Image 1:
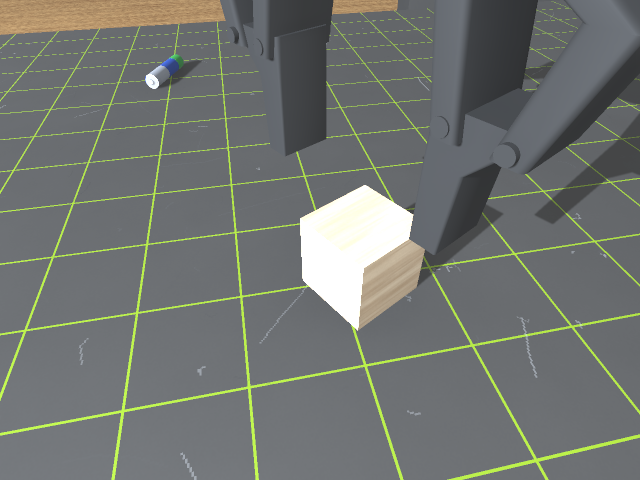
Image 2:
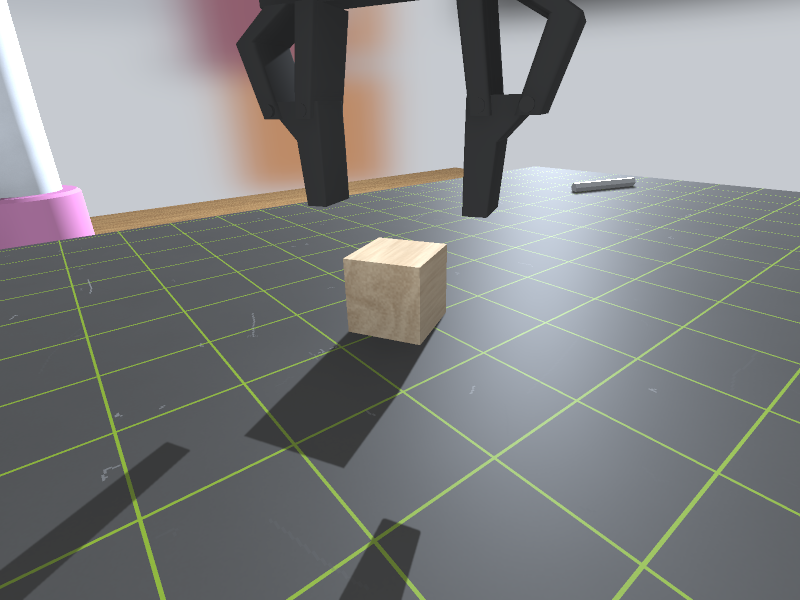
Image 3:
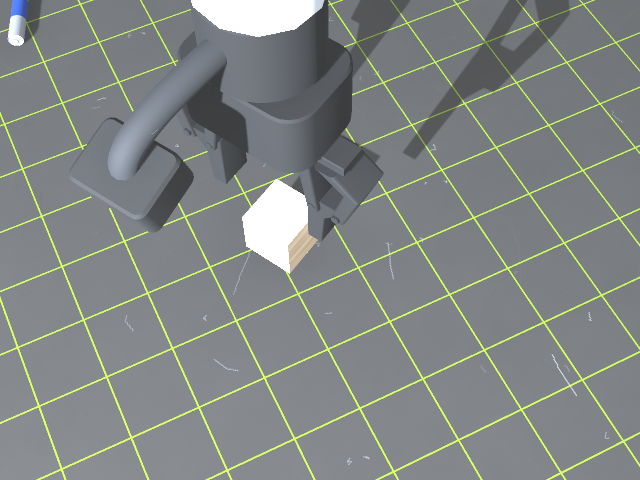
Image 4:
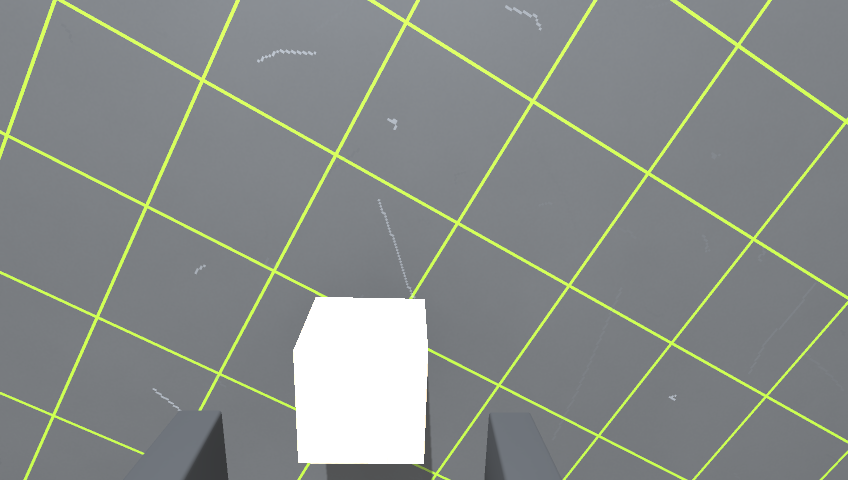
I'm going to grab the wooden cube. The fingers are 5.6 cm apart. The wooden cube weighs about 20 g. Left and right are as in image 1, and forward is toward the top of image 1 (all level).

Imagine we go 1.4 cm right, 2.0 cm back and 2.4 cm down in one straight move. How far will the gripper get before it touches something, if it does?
About 2.5 cm
